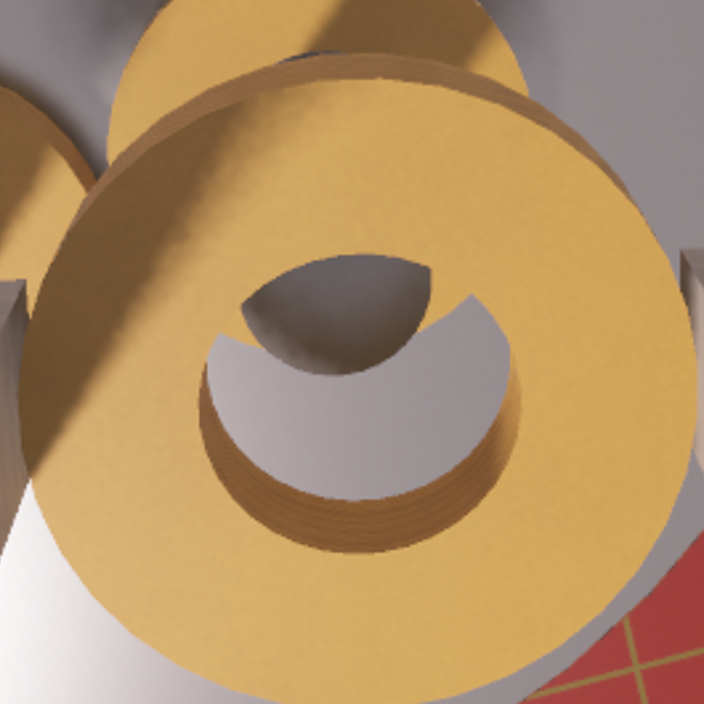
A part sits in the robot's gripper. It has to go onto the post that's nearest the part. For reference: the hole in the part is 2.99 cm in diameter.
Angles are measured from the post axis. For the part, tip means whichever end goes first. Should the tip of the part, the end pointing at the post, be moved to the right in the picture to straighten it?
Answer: No

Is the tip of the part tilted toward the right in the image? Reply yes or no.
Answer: yes

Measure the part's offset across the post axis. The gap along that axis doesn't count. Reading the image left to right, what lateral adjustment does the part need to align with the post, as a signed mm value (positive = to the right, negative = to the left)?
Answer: -1.6 mm

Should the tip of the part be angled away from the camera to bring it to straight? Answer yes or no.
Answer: yes

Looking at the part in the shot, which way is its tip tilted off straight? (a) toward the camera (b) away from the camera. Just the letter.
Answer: a
